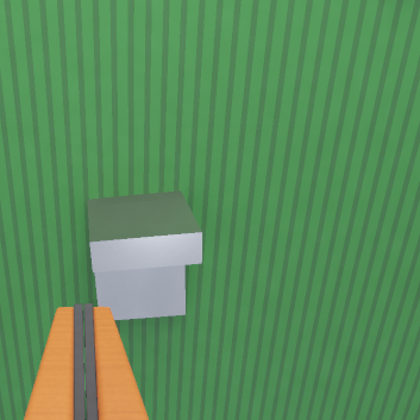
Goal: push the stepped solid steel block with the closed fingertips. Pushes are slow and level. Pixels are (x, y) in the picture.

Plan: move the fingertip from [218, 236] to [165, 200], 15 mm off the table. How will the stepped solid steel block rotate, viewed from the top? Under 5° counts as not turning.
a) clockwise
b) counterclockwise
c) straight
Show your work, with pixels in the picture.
In the picture, it goes mostly left.
The center of mass is at [139, 247].
The push's line passes above the center of mass.
Pushing left, above the center of mass, turns it counterclockwise.
Answer: b
